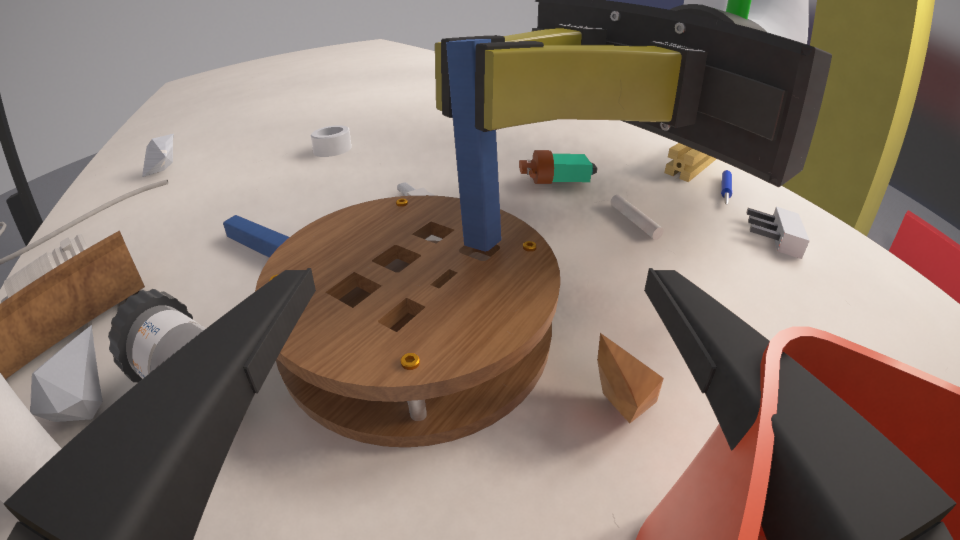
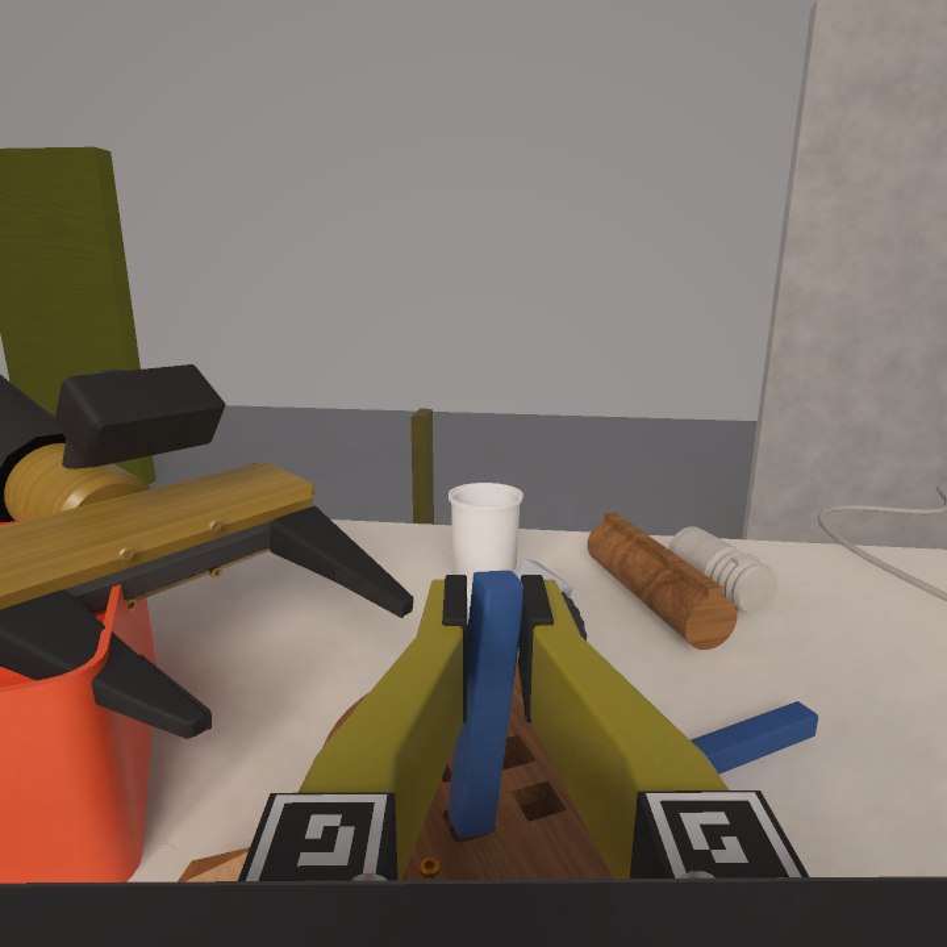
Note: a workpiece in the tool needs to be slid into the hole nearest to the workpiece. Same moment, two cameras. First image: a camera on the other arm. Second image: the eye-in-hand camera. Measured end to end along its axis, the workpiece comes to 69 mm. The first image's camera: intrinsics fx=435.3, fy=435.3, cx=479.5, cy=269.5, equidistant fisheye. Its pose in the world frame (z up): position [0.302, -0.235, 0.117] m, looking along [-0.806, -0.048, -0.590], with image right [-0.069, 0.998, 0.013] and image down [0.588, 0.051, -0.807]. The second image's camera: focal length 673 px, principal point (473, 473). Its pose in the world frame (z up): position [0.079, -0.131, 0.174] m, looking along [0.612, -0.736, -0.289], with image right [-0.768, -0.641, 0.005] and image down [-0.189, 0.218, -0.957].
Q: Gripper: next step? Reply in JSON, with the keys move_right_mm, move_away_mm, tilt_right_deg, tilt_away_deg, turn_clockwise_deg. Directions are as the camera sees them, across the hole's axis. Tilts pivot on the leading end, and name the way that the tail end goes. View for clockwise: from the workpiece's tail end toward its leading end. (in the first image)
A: {"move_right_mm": -1.1, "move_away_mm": -1.6, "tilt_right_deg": 4, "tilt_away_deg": -3, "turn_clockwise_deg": -1}

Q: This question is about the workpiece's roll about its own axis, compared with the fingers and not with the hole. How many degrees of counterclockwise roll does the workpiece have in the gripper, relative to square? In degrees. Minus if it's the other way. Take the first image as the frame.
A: 19.0

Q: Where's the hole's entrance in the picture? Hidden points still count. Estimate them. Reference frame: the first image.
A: (479, 249)

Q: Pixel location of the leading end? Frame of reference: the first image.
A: (482, 241)

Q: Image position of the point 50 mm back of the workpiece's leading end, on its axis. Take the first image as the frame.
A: (473, 101)

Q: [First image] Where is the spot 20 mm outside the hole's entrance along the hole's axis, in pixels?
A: (480, 198)

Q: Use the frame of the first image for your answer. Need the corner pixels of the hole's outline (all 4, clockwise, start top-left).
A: (456, 251), (474, 236), (502, 246), (484, 262)

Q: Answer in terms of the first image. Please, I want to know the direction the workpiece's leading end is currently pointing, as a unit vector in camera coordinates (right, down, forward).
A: [0.06, 0.84, 0.54]

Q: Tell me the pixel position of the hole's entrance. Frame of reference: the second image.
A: (468, 821)

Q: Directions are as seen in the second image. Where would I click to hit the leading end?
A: (470, 820)

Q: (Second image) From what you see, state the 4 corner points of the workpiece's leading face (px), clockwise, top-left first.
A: (446, 809), (482, 802), (496, 831), (458, 839)

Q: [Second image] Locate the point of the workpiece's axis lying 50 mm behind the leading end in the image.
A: (490, 652)

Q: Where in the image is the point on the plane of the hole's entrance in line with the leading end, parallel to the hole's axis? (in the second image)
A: (470, 826)

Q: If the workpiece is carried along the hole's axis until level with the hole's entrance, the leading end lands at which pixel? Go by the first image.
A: (482, 246)

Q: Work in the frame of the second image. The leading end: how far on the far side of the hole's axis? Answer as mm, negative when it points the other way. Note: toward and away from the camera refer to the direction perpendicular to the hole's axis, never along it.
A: -1.8

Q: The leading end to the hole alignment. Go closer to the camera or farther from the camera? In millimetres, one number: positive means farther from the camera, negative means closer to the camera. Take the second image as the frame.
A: 1.8

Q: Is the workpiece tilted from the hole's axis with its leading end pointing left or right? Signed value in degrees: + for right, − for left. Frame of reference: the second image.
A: -5.4

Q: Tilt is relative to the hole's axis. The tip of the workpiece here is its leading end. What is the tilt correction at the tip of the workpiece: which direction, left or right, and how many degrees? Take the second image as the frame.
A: Right, 5.4°
